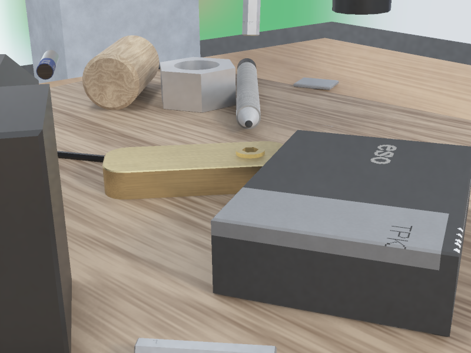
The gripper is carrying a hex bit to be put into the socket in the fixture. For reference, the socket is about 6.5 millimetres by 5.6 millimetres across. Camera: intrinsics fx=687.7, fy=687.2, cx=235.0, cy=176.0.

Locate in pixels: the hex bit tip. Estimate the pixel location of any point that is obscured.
(250, 35)
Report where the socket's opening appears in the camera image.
(250, 149)
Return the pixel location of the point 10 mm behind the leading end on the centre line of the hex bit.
(251, 6)
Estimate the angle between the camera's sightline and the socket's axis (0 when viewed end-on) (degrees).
71
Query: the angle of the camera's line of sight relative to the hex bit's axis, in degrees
89
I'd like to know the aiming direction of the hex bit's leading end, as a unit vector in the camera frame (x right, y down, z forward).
[-0.03, 0.98, 0.22]
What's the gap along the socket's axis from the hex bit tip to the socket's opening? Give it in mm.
43.2 mm
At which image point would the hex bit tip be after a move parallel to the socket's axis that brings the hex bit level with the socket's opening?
(251, 150)
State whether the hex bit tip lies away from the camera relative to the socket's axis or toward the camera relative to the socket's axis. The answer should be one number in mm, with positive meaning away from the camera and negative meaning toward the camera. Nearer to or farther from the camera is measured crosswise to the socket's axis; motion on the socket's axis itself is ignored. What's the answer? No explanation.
-0.5
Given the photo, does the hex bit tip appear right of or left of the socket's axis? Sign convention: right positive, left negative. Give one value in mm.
0.4
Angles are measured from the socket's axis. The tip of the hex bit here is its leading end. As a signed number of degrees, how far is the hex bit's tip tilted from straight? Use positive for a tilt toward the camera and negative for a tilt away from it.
+9°
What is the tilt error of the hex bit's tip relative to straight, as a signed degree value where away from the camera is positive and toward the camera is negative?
-9°
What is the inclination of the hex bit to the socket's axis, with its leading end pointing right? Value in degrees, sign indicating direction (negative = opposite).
-2
